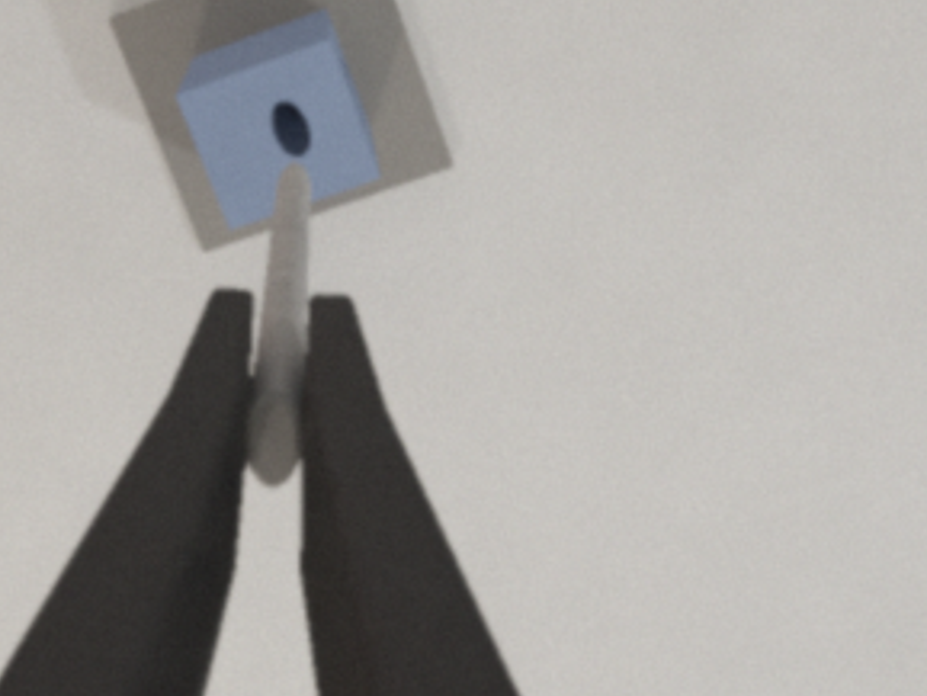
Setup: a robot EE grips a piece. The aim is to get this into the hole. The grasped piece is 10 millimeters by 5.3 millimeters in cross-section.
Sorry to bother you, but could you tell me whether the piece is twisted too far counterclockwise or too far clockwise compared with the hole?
Clockwise
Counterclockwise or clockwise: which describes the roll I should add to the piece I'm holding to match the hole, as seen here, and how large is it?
Counterclockwise, 23°.
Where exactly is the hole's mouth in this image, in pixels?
(290, 129)
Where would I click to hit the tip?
(293, 192)
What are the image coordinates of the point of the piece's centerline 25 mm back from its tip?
(289, 247)
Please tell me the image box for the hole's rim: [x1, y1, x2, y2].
[270, 100, 311, 157]
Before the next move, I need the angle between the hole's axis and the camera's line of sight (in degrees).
14
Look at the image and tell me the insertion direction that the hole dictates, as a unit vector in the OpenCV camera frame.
[0.06, -0.24, 0.97]
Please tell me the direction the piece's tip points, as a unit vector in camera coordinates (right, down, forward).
[0.08, -0.24, 0.97]
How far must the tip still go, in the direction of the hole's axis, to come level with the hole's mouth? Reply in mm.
Can't tell exactly when looking along the axis: probably 29 to 53 mm. A look from the side would help.
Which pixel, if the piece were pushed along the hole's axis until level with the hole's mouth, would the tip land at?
(295, 128)
